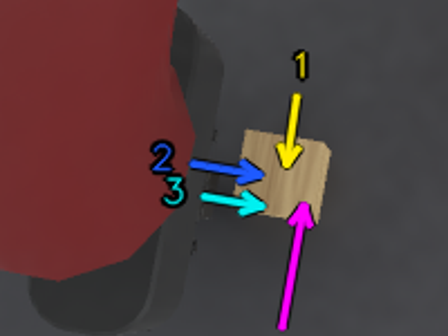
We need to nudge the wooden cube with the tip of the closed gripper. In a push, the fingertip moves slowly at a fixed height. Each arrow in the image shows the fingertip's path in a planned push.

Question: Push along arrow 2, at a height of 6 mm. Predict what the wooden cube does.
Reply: It slides along with almost no turn.

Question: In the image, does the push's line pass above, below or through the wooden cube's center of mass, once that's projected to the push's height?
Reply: Through it

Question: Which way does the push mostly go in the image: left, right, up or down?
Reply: right

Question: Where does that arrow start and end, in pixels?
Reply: From (193, 163) to (258, 174)
